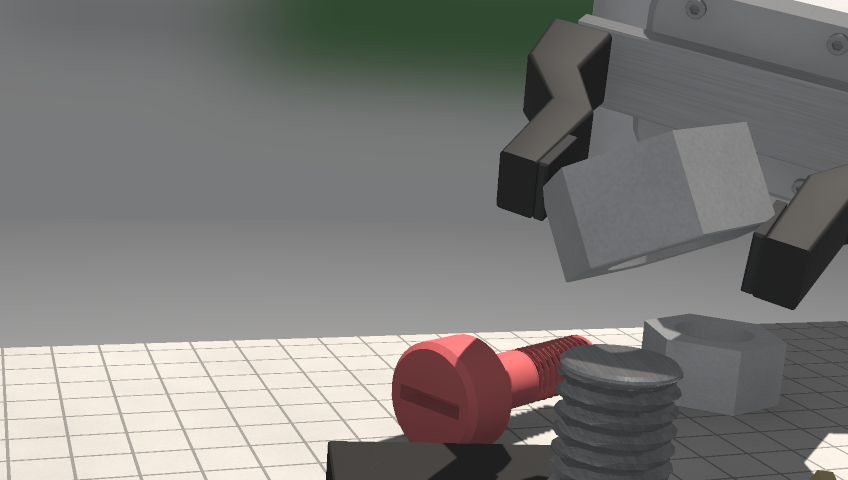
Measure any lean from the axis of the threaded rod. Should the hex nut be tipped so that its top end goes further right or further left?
right

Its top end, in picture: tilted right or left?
left

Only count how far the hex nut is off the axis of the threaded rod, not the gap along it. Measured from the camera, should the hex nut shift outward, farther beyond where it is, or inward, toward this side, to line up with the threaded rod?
Inward

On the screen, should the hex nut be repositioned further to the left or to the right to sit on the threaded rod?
It should be repositioned further to the left.

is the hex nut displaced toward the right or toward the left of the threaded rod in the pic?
toward the right

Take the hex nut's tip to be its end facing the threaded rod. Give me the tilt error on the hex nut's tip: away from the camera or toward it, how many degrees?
Toward the camera, 14°

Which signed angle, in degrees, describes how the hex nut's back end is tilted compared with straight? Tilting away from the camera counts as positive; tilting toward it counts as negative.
+14°
